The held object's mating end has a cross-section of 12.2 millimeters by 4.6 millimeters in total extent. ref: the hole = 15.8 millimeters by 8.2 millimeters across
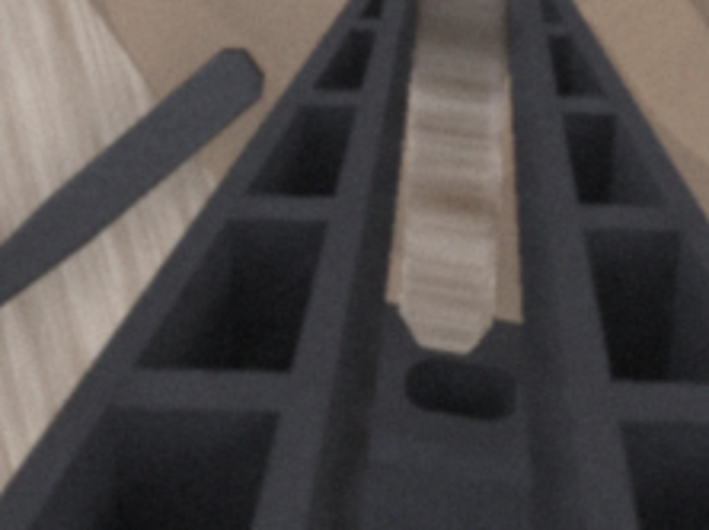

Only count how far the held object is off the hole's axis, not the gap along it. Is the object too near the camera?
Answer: No

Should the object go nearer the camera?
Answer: Yes

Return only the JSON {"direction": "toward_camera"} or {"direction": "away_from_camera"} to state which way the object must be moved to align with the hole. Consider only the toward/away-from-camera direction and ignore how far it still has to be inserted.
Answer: {"direction": "toward_camera"}

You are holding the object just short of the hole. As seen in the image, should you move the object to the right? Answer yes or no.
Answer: Yes

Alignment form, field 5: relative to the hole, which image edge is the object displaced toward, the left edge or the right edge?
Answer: Left edge

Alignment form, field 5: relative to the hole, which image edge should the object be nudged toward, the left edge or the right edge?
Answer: Right edge

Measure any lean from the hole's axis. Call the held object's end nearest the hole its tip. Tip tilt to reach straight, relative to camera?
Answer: 4° away from the camera.
